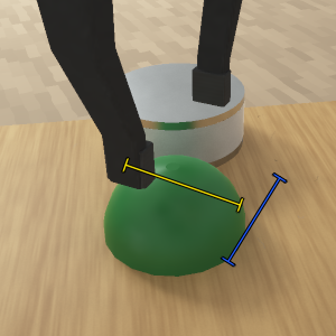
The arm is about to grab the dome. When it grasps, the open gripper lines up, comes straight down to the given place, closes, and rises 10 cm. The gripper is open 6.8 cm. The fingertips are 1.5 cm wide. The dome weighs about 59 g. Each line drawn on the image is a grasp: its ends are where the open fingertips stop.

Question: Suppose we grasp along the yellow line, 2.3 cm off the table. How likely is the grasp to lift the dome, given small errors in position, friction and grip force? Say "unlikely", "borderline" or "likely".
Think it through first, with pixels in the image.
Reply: Open fingertips: (125, 164) and (240, 204)
Way in: clear.
The fingers overlap it by 1.3 cm from their tips.
They meet a corner or a slope.
That's too steep for friction to hold.
Answer: unlikely
